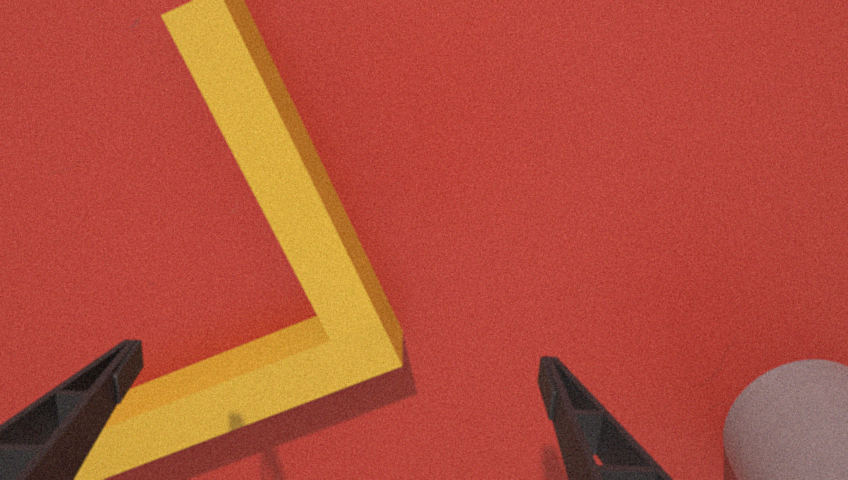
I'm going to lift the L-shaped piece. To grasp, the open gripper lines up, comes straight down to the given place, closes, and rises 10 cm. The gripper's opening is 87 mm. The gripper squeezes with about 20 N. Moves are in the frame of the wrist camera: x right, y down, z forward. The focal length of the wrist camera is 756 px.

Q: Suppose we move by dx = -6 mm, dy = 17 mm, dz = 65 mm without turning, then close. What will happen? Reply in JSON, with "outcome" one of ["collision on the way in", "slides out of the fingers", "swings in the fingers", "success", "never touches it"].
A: {"outcome": "collision on the way in"}

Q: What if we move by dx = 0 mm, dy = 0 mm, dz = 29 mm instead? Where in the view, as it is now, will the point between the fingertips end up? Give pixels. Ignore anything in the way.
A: [354, 343]

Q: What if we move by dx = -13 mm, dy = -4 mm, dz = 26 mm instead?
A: [302, 331]

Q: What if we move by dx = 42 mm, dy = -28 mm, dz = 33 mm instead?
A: [513, 236]

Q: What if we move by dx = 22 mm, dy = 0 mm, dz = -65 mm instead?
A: [452, 439]

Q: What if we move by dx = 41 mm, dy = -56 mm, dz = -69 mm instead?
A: [604, 13]

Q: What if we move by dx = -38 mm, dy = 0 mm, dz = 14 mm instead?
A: [188, 353]

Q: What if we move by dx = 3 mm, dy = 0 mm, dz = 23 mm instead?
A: [365, 346]
